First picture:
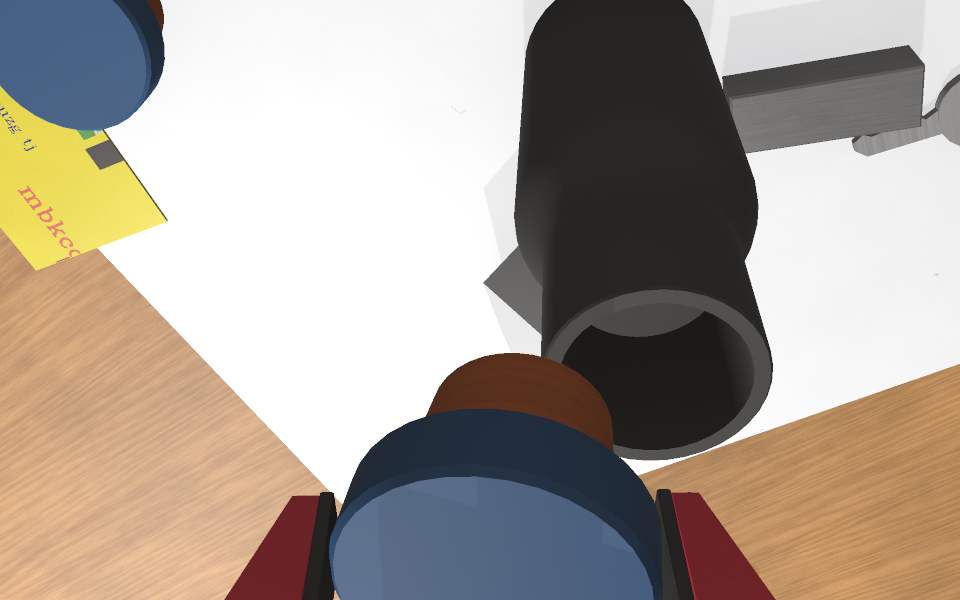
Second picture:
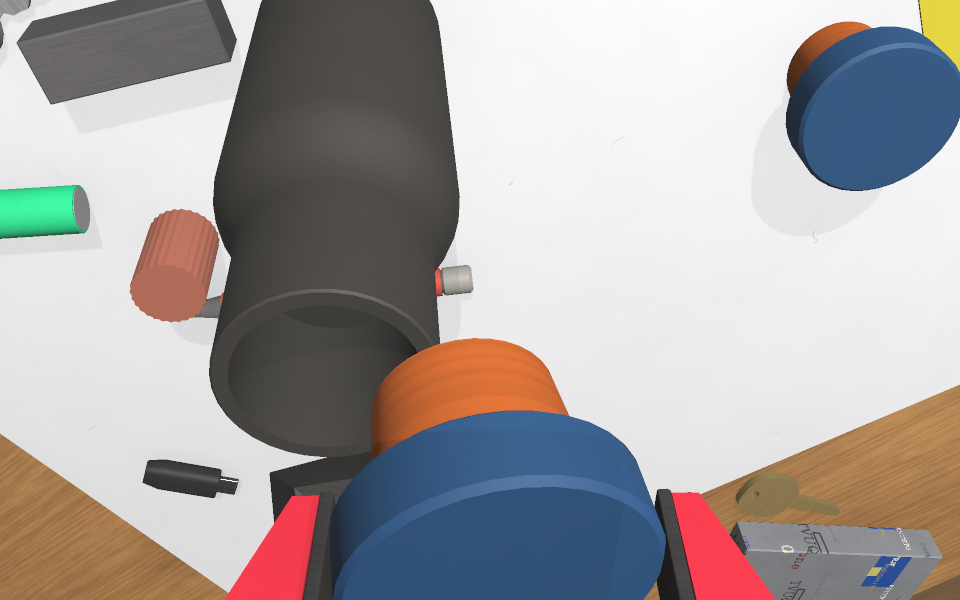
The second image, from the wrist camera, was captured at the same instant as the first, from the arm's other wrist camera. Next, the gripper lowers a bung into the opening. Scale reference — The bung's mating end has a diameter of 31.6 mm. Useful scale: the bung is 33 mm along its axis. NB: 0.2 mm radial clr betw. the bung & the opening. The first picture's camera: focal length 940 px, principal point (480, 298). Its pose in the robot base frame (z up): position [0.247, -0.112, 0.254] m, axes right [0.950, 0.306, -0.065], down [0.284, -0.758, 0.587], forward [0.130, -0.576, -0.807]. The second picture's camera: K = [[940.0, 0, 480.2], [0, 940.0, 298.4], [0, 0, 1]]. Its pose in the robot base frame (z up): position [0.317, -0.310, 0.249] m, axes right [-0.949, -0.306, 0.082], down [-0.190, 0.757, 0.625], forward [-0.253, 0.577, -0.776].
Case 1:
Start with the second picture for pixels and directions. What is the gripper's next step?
Swing the bung's back end 5 deg left, pivoting on its leading end. Shift the bung 22 mm left and 3 mm farther from the camera. Then guide it straight in.
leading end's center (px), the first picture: (520, 425)
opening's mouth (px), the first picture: (655, 381)
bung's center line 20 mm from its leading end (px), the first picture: (503, 519)
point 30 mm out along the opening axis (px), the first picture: (673, 522)
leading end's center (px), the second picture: (464, 406)
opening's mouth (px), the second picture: (327, 380)
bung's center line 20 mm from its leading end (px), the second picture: (486, 510)
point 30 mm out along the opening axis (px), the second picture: (317, 529)
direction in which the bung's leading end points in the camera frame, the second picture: [-0.17, -0.64, 0.75]
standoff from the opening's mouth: 10 mm
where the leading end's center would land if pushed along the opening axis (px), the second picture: (460, 364)
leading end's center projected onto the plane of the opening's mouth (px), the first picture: (522, 384)
